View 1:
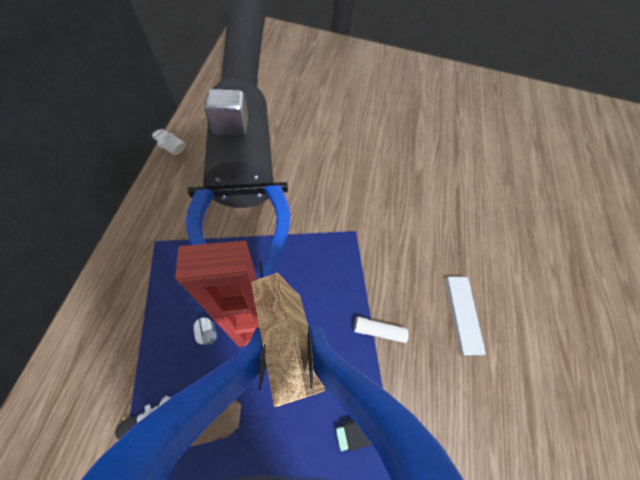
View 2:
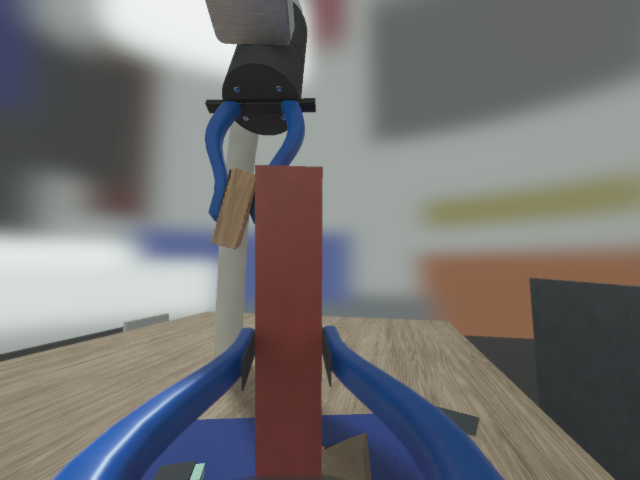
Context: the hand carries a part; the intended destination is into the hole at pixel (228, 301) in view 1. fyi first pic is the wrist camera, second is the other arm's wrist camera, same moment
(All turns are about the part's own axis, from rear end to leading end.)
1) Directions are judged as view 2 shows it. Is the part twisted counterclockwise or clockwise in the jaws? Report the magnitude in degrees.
clockwise, 15.8°
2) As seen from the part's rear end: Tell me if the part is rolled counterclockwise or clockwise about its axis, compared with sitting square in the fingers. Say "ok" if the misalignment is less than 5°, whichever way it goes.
counterclockwise
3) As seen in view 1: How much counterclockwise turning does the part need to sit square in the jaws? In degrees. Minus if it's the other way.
-15.8
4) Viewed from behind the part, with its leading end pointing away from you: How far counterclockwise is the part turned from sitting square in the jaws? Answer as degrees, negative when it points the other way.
15.8
